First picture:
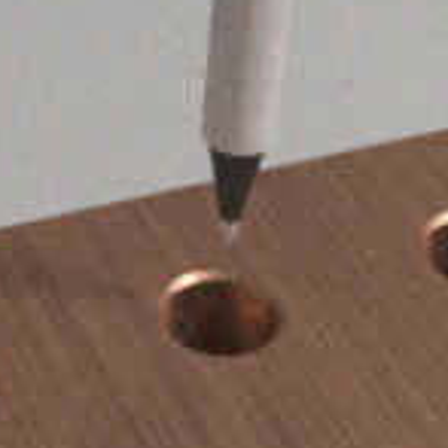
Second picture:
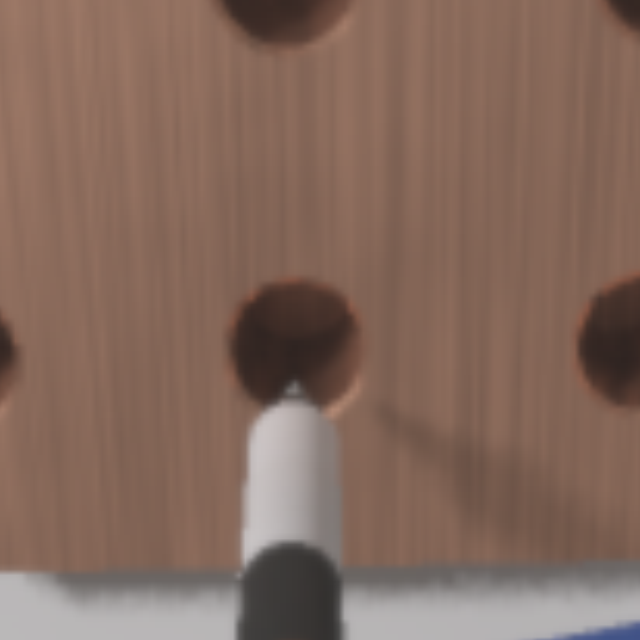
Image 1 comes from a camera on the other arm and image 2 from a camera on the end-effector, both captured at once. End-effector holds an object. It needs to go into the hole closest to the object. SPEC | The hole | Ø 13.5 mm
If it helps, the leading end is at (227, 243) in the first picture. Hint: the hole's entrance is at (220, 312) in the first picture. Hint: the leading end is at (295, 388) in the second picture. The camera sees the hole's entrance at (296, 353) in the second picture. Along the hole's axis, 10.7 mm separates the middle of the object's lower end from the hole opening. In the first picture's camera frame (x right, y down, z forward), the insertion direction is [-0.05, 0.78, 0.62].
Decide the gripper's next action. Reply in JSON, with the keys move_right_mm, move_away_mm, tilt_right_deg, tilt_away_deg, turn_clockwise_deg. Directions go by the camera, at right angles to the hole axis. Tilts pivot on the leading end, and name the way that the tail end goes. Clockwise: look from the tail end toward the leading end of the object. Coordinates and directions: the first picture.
{"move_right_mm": 0.0, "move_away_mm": 0.0, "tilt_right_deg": 0, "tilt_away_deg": 0, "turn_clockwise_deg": 0}

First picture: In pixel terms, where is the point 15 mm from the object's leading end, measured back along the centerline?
(237, 139)

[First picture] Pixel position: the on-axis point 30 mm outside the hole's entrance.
(240, 108)

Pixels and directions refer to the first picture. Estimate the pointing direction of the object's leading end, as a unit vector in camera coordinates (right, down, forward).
[-0.05, 0.78, 0.62]

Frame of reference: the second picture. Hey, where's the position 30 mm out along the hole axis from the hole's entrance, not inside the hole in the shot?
(294, 459)

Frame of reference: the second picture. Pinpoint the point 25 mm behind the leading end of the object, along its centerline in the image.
(293, 482)

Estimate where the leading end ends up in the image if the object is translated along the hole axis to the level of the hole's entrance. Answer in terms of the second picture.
(296, 353)

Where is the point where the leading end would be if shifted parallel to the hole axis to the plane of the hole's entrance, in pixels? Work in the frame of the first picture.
(220, 312)
